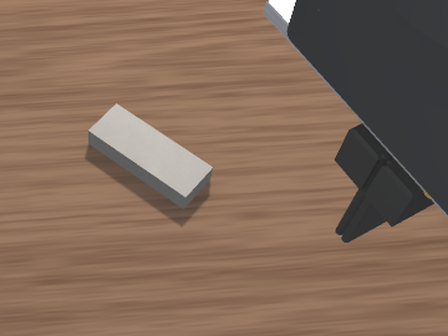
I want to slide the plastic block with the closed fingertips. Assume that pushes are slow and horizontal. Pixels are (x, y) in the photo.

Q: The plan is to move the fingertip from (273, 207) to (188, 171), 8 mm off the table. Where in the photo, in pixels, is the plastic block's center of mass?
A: (149, 155)

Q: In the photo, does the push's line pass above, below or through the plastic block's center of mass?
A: Through it

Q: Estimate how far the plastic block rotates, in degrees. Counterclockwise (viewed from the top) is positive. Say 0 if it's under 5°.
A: 0
